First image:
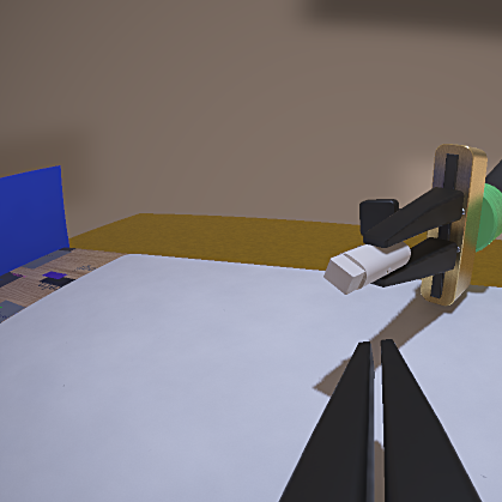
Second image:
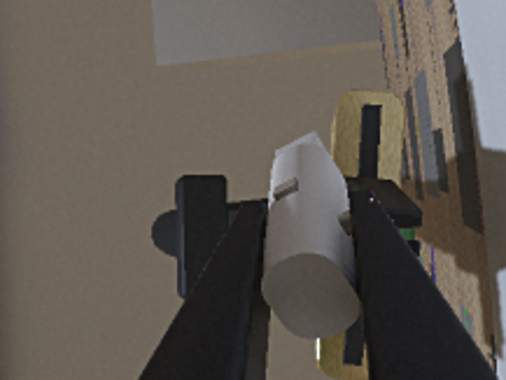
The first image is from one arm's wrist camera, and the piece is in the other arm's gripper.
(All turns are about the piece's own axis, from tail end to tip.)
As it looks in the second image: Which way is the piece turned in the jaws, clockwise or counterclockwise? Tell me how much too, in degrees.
counterclockwise, 22°
